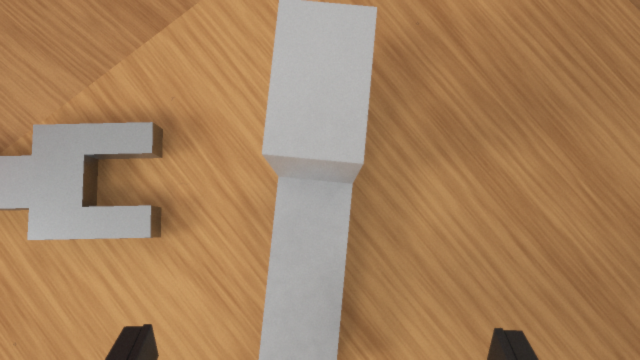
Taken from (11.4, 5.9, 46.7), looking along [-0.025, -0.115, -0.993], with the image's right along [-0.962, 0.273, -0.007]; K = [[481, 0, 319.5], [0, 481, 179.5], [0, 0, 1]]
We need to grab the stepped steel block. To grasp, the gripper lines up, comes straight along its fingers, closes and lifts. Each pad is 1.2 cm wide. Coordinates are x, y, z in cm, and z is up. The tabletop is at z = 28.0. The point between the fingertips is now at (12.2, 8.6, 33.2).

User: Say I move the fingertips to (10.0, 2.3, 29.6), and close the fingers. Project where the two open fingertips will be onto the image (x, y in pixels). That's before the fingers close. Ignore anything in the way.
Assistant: (207, 127) and (459, 129)

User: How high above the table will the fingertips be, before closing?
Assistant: 1.6 cm

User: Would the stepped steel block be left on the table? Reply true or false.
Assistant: false

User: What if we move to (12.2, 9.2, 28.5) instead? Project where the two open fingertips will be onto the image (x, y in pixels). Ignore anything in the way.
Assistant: (203, 328) and (450, 331)

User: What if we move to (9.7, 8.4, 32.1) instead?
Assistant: (249, 299) and (557, 302)

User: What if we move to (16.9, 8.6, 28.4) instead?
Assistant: (78, 347) and (324, 350)

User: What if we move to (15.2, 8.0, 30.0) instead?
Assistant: (99, 324) and (368, 327)
